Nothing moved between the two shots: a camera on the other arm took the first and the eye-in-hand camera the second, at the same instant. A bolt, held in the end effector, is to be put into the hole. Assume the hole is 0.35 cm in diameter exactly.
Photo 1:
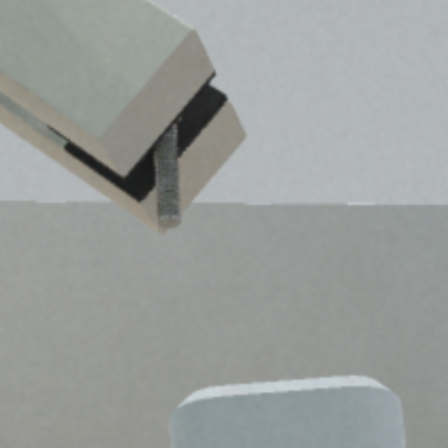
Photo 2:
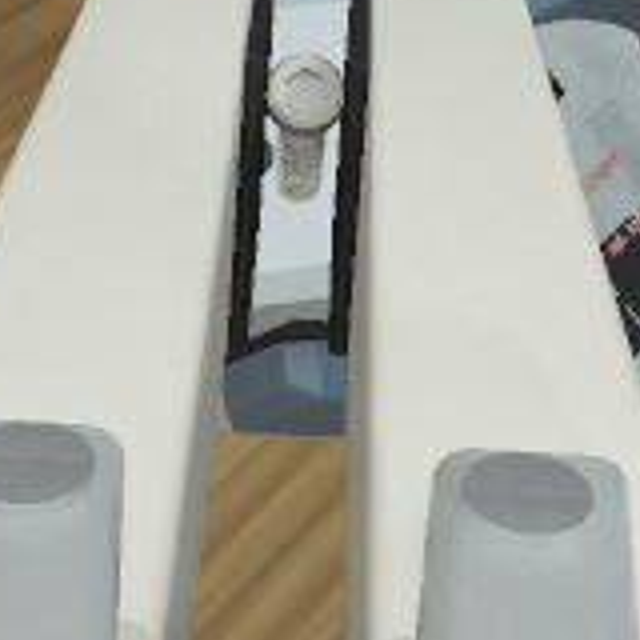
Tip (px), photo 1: (169, 223)
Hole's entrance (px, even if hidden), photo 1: (274, 426)
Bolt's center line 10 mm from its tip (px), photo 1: (166, 152)
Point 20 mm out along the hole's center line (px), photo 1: (264, 273)
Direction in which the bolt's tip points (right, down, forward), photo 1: [0.04, 0.95, -0.32]
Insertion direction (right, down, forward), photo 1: [0.04, 0.95, -0.32]
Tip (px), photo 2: (299, 181)
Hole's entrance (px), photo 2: (252, 155)
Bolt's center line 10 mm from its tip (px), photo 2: (302, 130)
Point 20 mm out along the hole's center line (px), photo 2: (253, 64)
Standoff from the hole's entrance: 27.2 mm
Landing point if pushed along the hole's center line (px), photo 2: (291, 292)
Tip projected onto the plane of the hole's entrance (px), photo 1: (178, 428)
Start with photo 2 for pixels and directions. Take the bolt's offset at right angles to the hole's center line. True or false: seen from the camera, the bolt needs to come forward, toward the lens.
False
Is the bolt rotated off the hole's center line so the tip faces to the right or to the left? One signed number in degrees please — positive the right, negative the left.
0
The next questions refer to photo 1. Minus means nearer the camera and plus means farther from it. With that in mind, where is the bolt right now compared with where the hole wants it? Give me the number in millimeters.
-1.1 mm
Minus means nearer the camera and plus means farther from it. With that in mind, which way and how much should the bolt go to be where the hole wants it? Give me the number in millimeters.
+1.1 mm
